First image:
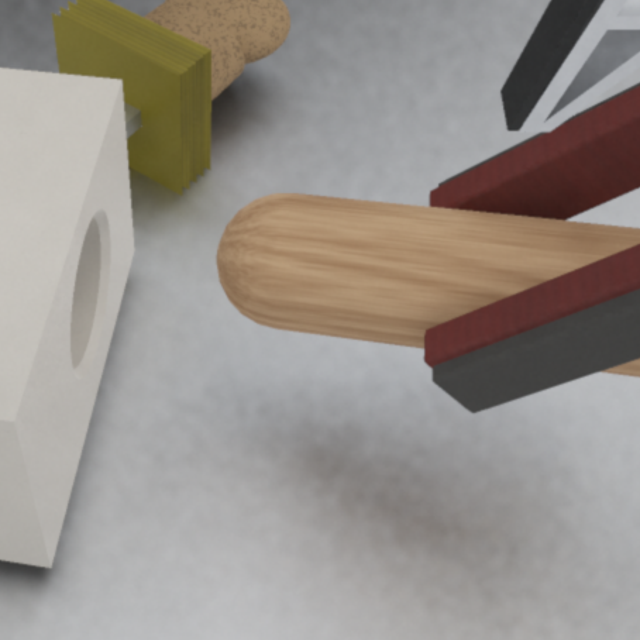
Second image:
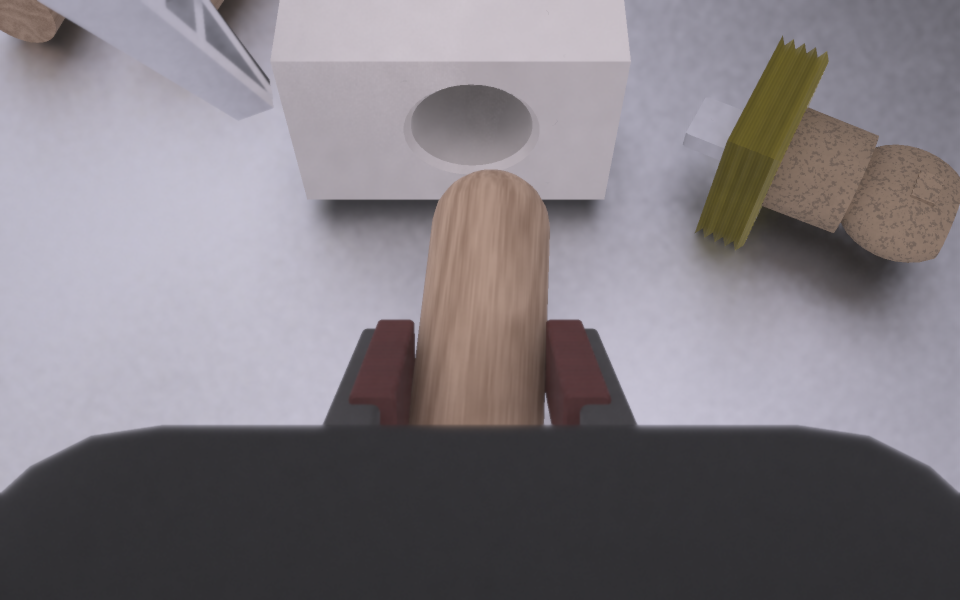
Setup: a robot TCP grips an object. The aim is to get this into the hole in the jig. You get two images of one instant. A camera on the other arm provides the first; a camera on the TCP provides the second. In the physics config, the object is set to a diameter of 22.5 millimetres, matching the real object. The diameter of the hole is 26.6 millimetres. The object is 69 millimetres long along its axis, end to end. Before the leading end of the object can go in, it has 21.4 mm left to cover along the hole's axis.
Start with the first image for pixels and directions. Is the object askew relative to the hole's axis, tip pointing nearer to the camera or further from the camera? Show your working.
If it were straight, the object would be seen about 85° from end-on
It's seen about 79° from end-on
Its tail end leans 85 - 79 = 6° nearer to the camera, so its tip points further from the camera
=> further

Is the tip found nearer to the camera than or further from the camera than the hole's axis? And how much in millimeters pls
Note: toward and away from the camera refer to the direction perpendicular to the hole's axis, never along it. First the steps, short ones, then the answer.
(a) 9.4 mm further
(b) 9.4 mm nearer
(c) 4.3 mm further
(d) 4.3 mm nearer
The first image: tip at (219, 253), hole at (91, 294)
The second image: tip at (494, 185), hole at (471, 132)
Let g be the gap along the axis, d the offset away from the first image's camera, and s the offset downward in the first image
s ≈ -9.4 mm
In the first image it looks 20.1 mm out along the axis: 0.98 g + 0.2 d + 0.01 s = 20.1
In the second image it looks 4.5 mm across the axis (right is positive): 0.64 d - 0.77 s = 4.5
Solving: g = 21.5 mm, d = -4.3 mm
=> d

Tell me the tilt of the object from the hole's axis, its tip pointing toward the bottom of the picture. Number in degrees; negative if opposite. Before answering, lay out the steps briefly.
Tip at (219, 253)
30 mm back along its center line: (403, 275)
If it were straight, that would be at (402, 275)
The difference has a component of 0.2 px toward the bottom of the picture
At about 6.22 px/mm, that's 0.2 / 6.22 = 0.0 mm
Its tail end leans asin(0.0 / 30) = 0° that way
=> 0

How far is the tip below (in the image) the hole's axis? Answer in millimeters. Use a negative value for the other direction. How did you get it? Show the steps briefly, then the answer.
Tip at (219, 253), hole at (91, 294)
Gap along the axis ≈ 21.4 mm
Pushed straight in, it lands at (93, 238)
Its miss has a component of 55.2 px toward the top of the picture
Scale that way ≈ 5.86 px/mm
Offset = 55.2 / 5.86 = 9.4 mm
=> -9.4

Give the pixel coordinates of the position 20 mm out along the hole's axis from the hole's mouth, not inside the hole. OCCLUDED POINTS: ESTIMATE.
(206, 308)

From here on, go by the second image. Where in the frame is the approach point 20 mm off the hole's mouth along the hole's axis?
(471, 207)

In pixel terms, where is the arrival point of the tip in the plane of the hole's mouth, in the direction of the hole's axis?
(493, 103)
